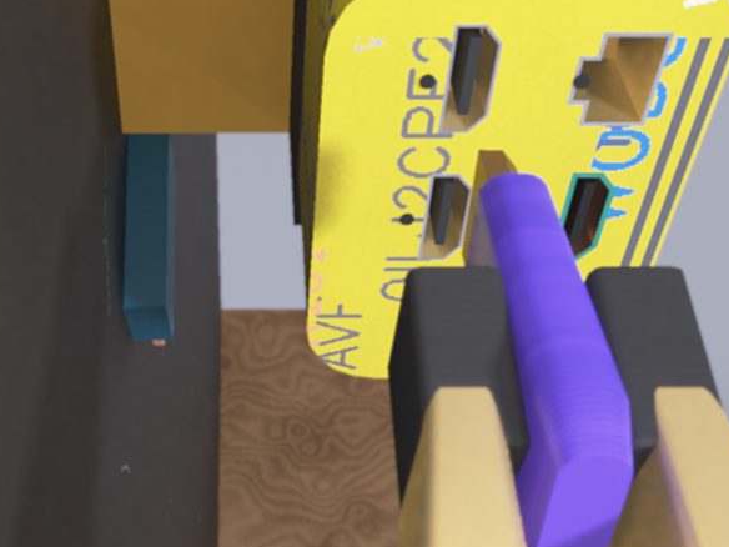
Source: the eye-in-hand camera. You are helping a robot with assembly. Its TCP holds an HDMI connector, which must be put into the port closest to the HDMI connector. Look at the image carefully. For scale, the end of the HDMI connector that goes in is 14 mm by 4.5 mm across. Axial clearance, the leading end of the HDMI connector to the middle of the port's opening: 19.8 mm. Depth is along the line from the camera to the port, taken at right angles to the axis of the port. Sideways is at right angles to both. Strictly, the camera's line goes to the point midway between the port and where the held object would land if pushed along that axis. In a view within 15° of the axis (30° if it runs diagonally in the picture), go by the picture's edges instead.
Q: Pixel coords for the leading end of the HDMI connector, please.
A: [488, 202]

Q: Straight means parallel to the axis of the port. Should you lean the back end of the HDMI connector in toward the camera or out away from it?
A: away

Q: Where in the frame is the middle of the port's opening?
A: [470, 80]

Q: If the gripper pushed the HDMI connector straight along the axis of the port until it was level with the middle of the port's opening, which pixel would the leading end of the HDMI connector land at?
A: [464, 103]

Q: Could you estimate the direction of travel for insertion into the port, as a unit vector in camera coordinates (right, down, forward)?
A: [0.00, -0.74, 0.67]

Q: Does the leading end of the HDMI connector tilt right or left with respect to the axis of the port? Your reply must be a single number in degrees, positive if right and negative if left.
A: -2

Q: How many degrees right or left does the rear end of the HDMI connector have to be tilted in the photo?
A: 2° left.

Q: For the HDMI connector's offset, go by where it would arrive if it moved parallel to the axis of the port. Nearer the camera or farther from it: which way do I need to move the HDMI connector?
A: Nearer the camera.

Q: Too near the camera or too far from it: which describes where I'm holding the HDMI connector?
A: Too far from it.

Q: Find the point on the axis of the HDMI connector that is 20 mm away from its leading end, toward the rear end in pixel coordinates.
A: [520, 309]

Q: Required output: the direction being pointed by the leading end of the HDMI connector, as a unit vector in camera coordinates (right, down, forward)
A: [0.01, -0.66, 0.75]

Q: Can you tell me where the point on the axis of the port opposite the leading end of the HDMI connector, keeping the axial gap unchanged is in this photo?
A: [495, 179]
